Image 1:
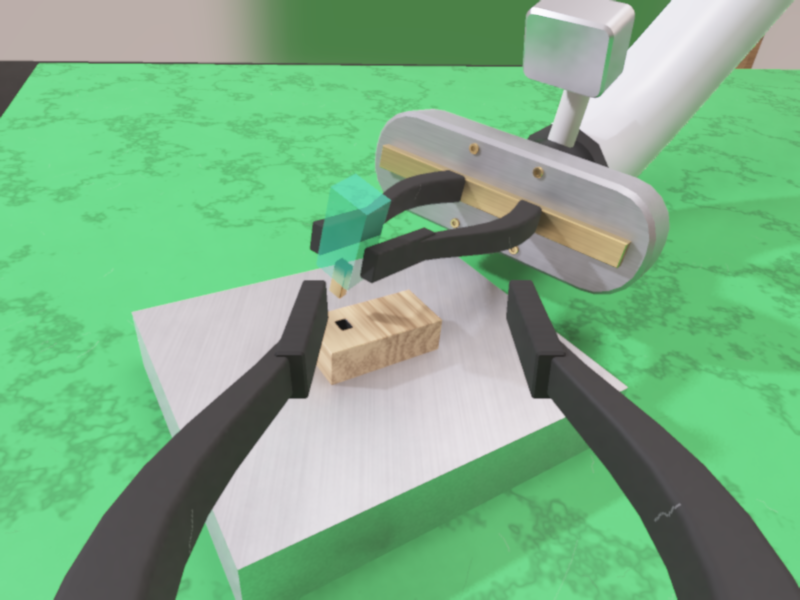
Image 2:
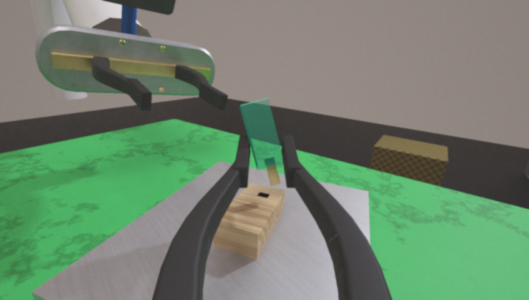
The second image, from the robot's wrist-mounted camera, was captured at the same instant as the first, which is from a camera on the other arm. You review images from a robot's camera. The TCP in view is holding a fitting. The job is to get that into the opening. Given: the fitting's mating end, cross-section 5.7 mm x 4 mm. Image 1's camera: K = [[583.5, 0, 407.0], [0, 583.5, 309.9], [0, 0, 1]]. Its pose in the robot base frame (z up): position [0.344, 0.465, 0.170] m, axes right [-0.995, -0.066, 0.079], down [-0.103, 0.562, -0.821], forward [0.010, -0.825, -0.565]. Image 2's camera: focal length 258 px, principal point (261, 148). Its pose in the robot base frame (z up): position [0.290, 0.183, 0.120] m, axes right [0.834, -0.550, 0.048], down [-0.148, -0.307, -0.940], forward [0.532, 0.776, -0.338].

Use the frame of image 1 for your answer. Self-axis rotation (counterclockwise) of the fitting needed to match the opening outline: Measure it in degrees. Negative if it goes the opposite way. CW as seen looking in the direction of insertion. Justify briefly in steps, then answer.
Across its tip, its midline runs from (332, 287) to (343, 296)
Matched to the opening, that would run from (334, 286) to (340, 298)
So it's rolled about 21° counterclockwise
Answer: -21
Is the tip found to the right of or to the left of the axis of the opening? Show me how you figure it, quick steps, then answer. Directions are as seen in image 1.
Tip at (337, 292), opening at (343, 324)
Gap along the axis ≈ 9.6 mm
Pushed straight in, it lands at (337, 313)
Its miss has a component of 6.6 px left
Scale that way ≈ 2.7 px/mm
Offset = 6.6 / 2.7 = 2.4 mm
Answer: left
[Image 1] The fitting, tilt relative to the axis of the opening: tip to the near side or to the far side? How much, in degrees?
17 deg to the far side
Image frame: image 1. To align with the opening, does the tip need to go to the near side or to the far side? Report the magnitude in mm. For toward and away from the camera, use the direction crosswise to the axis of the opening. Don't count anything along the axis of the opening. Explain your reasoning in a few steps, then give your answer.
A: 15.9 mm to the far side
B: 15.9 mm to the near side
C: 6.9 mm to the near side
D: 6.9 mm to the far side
Image 1: tip at (337, 292), opening at (343, 324)
Image 2: tip at (275, 183), opening at (263, 194)
Let g be the gap along the axis, d the offset away from image 1's camera, and s the offset to the right in image 1
s ≈ -2.4 mm
In image 1 it looks 11.8 mm out along the axis: 0.81 g + 0.59 d = 11.8
In image 2 it looks 6.7 mm out along the axis: 0.87 g - 0.36 d - 0.35 s = 6.7
Solving: g = 9.6 mm, d = 6.9 mm
Answer: C
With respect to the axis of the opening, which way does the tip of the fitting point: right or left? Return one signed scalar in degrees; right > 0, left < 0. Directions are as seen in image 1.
-8
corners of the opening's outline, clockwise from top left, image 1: (333, 321), (345, 318), (353, 327), (341, 331)
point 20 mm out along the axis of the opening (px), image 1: (344, 278)
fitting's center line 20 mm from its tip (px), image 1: (346, 255)
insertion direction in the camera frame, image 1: [-0.08, 0.82, 0.57]
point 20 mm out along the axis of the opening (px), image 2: (265, 164)
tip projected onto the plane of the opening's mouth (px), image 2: (274, 198)
